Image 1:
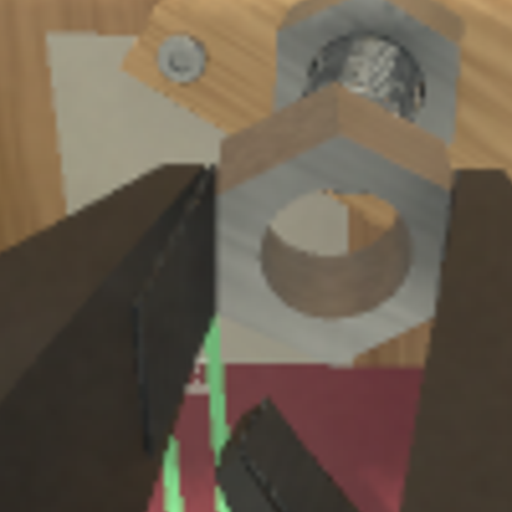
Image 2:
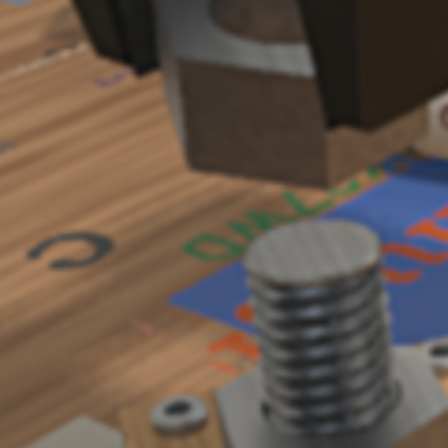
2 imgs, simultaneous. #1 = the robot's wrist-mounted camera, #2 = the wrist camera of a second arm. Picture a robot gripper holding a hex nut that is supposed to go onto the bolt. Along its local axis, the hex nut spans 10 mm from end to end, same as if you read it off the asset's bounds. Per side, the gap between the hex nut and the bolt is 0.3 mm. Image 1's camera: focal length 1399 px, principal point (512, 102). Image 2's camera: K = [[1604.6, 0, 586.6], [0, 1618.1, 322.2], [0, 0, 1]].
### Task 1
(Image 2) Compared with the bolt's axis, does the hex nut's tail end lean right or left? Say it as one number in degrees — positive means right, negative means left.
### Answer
3
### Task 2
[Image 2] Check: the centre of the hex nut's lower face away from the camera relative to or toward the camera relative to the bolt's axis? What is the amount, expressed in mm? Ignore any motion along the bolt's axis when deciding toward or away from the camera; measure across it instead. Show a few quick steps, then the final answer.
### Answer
Image 2: leading end at (295, 118), bolt at (312, 247)
Image 1: leading end at (332, 194), bolt at (347, 142)
Let g be the gap along the axis, d the offset away from image 2's camera, and s the offset to the right in image 2
s ≈ 0.0 mm
In image 2 it looks 10.5 mm out along the axis: 0.9 g + 0.44 d = 10.5
In image 1 it looks 0.1 mm across the axis (right is positive): -0.91 d + 0.41 s = 0.1
Solving: g = 11.7 mm, d = -0.1 mm
=> Toward, 0.1 mm
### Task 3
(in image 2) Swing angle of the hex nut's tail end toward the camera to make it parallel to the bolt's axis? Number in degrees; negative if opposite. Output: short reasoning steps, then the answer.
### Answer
If it were straight, the hex nut would be seen about 68° from end-on
It's seen about 58° from end-on
Its tail end leans 68 - 58 = 10° toward the camera, so its leading end points away from the camera
=> -10
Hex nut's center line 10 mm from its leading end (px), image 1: (336, 253)
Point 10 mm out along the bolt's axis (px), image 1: (333, 185)
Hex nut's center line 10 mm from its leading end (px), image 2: (289, 7)
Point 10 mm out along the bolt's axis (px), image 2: (298, 138)
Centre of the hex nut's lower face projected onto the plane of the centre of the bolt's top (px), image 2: (312, 248)
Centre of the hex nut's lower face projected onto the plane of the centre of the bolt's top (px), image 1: (348, 143)
